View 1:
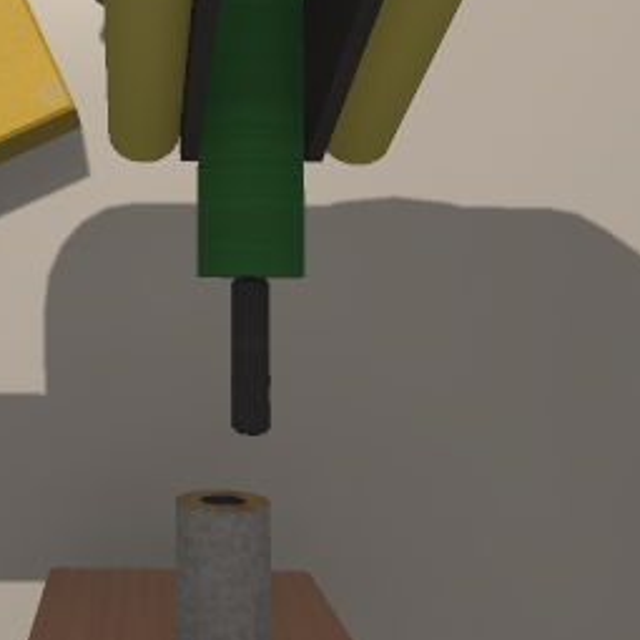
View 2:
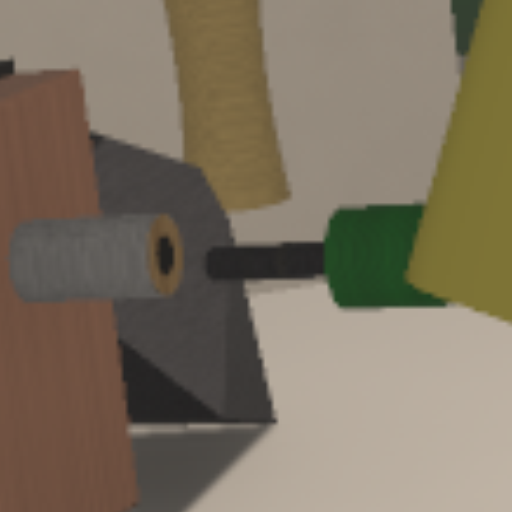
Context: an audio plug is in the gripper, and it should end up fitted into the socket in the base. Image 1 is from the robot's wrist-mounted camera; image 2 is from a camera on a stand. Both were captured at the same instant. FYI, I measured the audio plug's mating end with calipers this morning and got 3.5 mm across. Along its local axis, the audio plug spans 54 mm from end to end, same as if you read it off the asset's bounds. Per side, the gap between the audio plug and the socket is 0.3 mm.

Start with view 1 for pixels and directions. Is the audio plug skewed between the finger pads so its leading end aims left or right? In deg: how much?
0 degrees
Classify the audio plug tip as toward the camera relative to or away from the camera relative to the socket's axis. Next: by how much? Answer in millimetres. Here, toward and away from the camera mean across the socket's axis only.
away, 1 mm
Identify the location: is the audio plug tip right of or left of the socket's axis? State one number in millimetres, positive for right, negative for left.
2
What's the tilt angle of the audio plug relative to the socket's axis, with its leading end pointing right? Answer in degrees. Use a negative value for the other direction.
0
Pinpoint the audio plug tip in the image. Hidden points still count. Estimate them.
(250, 433)
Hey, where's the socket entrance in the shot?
(222, 500)
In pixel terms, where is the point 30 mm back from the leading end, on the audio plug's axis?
(250, 105)
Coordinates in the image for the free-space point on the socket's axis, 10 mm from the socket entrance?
(223, 385)
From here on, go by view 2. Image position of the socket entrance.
(164, 255)
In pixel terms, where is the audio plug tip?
(208, 264)
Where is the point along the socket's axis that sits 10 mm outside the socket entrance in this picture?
(259, 250)
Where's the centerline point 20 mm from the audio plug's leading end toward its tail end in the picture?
(404, 255)
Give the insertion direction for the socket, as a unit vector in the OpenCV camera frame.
[-0.84, 0.03, 0.54]
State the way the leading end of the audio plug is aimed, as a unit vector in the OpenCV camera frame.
[-0.84, 0.03, 0.54]
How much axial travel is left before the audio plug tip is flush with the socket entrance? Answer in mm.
6 mm
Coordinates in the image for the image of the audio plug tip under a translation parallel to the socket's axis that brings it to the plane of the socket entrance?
(154, 266)
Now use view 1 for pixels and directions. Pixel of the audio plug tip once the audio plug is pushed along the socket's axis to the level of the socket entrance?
(251, 499)
